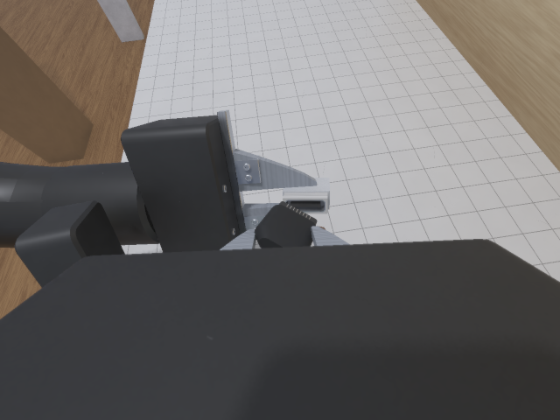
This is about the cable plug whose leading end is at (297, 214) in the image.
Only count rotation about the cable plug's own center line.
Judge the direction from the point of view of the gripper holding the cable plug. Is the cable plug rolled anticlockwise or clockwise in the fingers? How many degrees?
24° clockwise
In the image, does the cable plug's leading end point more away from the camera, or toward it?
Away
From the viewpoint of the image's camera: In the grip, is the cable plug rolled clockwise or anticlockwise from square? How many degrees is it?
24° clockwise
